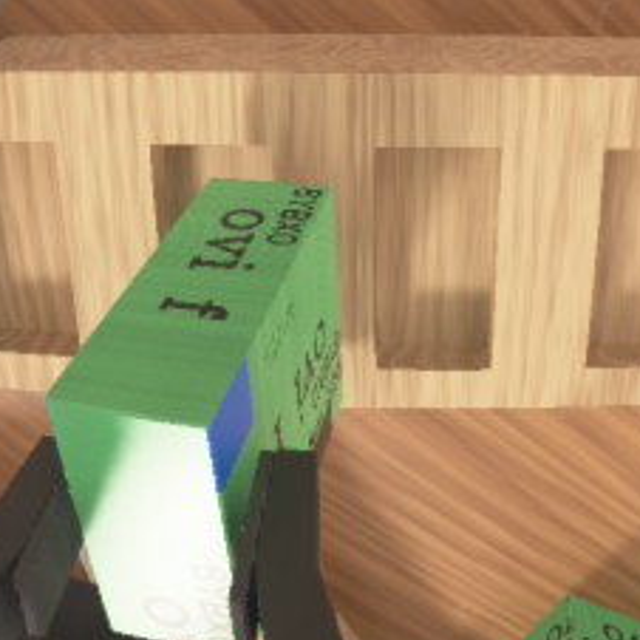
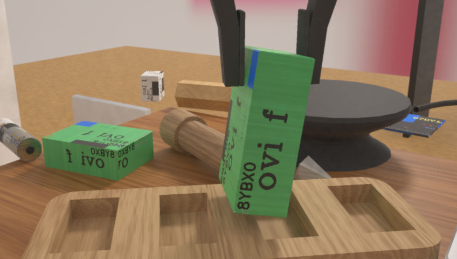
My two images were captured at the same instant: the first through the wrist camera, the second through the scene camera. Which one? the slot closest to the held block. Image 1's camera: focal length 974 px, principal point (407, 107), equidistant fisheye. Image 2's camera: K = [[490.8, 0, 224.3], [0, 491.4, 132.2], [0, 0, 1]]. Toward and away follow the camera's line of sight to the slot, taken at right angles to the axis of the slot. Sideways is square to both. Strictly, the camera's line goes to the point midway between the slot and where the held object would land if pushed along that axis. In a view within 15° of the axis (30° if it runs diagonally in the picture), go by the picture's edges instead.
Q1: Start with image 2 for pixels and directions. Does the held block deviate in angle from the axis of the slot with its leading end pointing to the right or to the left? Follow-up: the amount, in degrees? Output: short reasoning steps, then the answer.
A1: Leading end at (249, 196)
50 mm back along its center line: (267, 84)
If it were straight, that would be at (251, 85)
The difference has a component of 16.0 px to the right
At about 2.41 px/mm, that's 16.0 / 2.41 = 6.6 mm
Its tail end leans asin(6.6 / 50) = 8° that way, so its leading end points to the left
Answer: left, 8°
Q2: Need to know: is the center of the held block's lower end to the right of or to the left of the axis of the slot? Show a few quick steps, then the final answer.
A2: Leading end at (249, 196), slot at (278, 211)
Gap along the axis ≈ 6.6 mm
Pushed straight in, it lands at (249, 209)
Its miss has a component of 29.6 px to the left
Scale that way ≈ 2.25 px/mm
Offset = 29.6 / 2.25 = 13.2 mm
Answer: left
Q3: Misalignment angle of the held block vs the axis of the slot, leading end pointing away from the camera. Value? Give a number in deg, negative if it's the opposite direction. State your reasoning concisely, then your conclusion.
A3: If it were straight, the held block would be seen about 64° from end-on
It's seen about 72° from end-on
Its tail end leans 72 - 64 = 8° further from the camera, so its leading end points nearer to the camera
Answer: -8
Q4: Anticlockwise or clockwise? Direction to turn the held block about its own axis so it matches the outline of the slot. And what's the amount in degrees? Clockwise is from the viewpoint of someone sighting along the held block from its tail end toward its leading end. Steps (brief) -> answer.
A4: Across its leading end, its midline runs from (226, 194) to (271, 198)
Matched to the slot, that would run from (226, 194) to (272, 198)
So it's rolled about 1° anticlockwise
Answer: clockwise, 1°
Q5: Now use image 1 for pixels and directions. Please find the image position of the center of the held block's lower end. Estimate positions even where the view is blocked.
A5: (280, 292)
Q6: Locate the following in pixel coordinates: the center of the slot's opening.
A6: (216, 261)
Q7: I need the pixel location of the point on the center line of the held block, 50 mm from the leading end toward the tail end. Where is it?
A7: (187, 474)
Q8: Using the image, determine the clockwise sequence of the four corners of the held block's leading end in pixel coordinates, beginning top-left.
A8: (215, 178), (330, 187), (341, 393), (238, 381)
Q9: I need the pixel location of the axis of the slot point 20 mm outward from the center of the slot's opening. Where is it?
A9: (196, 310)
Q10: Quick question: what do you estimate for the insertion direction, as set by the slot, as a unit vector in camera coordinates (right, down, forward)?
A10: [0.00, -0.28, 0.96]
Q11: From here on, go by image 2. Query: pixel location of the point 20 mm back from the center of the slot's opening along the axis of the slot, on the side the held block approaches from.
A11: (280, 169)
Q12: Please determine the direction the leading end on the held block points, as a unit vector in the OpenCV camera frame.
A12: [-0.14, 0.97, 0.20]
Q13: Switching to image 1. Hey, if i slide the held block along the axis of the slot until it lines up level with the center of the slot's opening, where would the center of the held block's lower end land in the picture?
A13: (284, 276)
